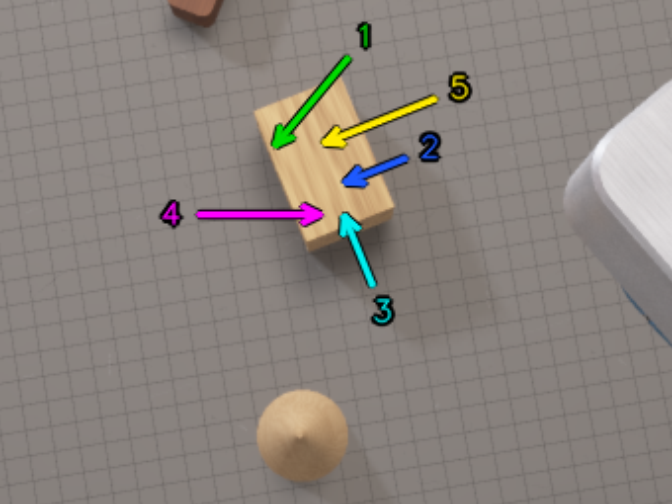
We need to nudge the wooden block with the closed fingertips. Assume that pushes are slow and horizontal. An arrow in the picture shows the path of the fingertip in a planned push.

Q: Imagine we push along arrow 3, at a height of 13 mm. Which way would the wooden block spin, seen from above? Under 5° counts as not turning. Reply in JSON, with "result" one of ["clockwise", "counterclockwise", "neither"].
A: {"result": "neither"}

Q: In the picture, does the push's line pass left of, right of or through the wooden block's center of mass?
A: Through it

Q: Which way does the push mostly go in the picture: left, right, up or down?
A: up

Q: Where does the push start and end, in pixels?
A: From [372, 284] to [344, 216]
